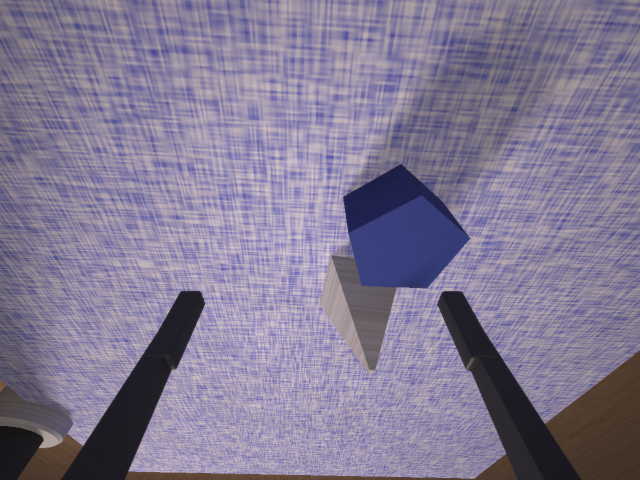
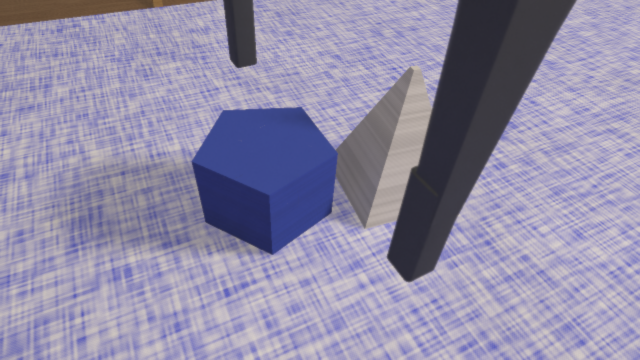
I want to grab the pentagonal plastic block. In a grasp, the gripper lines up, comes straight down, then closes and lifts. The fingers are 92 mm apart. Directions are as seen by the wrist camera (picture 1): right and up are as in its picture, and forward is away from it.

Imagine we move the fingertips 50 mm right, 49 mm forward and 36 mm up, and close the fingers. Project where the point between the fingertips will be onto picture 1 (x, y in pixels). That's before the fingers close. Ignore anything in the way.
[409, 216]

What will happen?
It's held firmly, and lifts cleanly.
